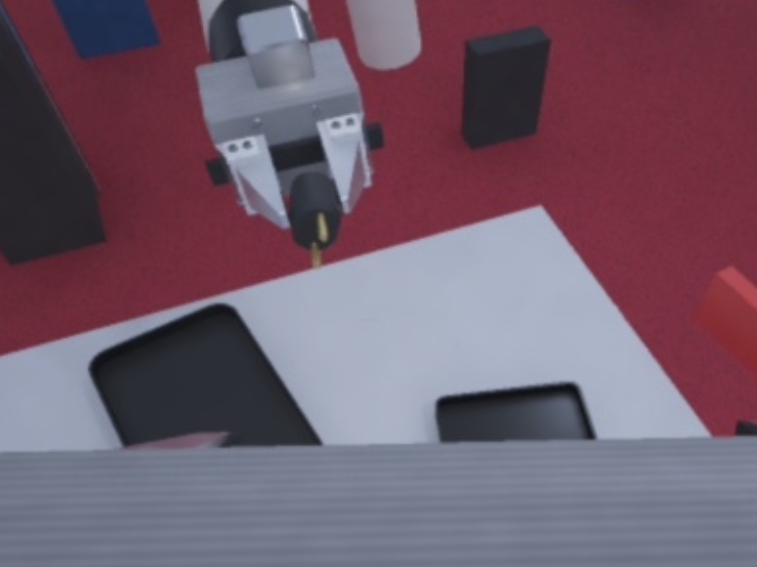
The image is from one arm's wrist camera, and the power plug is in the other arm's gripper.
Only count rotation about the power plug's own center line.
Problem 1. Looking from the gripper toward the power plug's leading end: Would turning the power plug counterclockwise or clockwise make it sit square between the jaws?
clockwise
